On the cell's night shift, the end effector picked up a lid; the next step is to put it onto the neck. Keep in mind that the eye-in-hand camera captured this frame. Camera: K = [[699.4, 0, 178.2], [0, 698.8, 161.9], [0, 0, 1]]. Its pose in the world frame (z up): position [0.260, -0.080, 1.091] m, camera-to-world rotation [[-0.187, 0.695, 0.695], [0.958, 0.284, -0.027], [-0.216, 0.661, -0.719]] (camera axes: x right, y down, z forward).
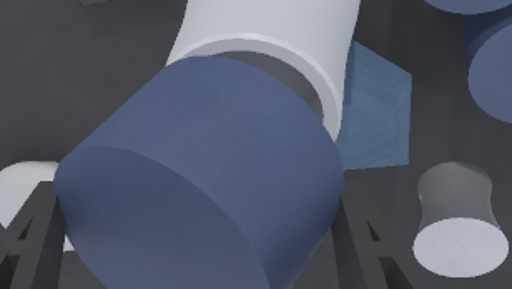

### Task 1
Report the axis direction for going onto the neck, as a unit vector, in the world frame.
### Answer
[0.00, 0.00, -1.00]
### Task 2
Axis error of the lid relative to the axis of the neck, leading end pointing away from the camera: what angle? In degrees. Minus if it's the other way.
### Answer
-4
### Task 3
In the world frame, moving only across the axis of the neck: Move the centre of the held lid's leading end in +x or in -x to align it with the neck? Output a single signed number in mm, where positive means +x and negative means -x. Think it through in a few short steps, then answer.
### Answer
Move right ≈ -0.2 mm, along [-0.08, 1.00, 0.00]
Move away from the camera ≈ -1.9 mm, along [1.00, 0.08, 0.00]
x: -0.2 × -0.08 + -1.9 × 1.0 = -1.9 mm
=> -1.9
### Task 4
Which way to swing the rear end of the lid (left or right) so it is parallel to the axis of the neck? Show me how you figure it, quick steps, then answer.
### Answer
Leading end at [237, 155]
20 mm back along its center line: [179, 223]
If it were straight, that would be at [219, 233]
The difference has a component of 40.8 px left
At about 5.98 px/mm, that's 40.8 / 5.98 = 6.8 mm
Its rear end leans asin(6.8 / 20) = 20° that way, so its leading end points right
=> right
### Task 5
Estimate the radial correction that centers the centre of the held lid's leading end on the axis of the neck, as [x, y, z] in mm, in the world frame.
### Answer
[-1.8, -0.4, 0.0]
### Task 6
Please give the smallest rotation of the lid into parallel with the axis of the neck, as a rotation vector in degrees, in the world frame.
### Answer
[-20, -5, 0]
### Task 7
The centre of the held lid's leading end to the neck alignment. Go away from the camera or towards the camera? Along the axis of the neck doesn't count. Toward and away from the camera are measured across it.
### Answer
towards
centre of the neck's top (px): [246, 115]
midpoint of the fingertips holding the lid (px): [198, 200]
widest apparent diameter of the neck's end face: 179 px
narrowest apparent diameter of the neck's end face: 140 px
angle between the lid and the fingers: 31°
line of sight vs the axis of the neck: 39°
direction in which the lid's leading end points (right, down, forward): [0.54, -0.58, 0.61]
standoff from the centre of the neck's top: 9.6 mm
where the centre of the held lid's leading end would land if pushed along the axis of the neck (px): [245, 123]
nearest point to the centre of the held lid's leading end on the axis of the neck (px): [238, 147]
